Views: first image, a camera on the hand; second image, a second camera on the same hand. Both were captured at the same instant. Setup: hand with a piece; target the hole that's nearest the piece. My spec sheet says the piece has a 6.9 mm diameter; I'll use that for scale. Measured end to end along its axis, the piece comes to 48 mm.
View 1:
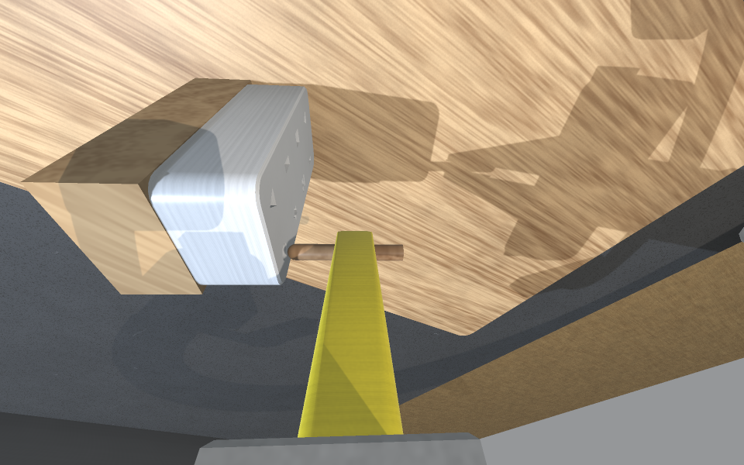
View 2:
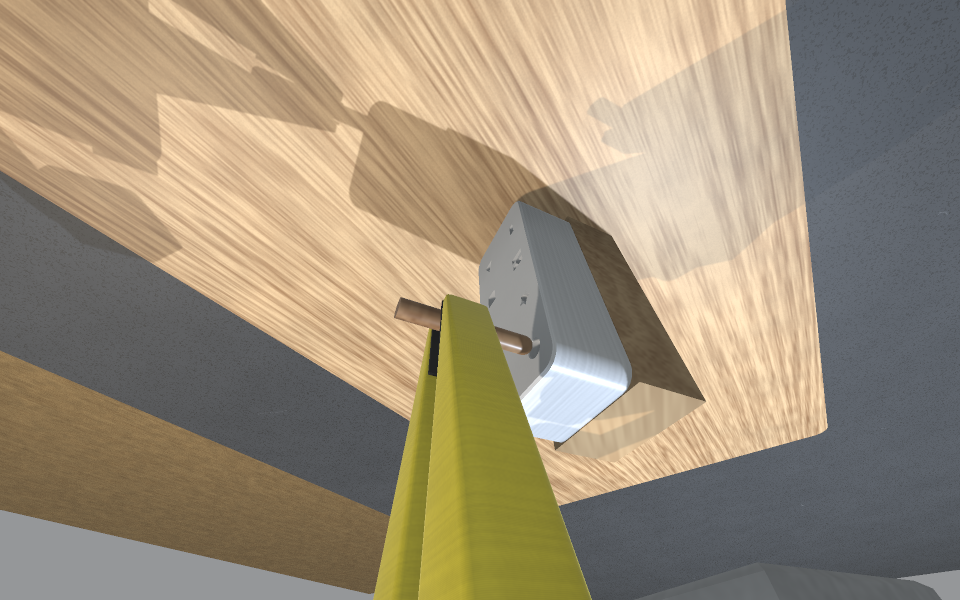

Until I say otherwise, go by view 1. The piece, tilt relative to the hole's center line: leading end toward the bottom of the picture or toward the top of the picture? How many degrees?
0°
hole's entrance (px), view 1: [284, 251]
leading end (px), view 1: [287, 251]
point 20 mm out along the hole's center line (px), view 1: [333, 252]
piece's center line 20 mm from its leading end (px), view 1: [335, 252]
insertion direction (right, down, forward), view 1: [-1.00, -0.01, -0.05]
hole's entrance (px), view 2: [534, 348]
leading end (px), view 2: [531, 347]
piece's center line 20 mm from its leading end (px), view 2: [479, 332]
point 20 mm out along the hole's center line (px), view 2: [482, 332]
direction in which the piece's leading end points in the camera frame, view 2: [0.90, 0.30, 0.31]
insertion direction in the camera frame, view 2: [0.90, 0.30, 0.31]
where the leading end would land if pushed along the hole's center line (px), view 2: [533, 348]
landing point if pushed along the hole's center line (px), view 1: [284, 251]
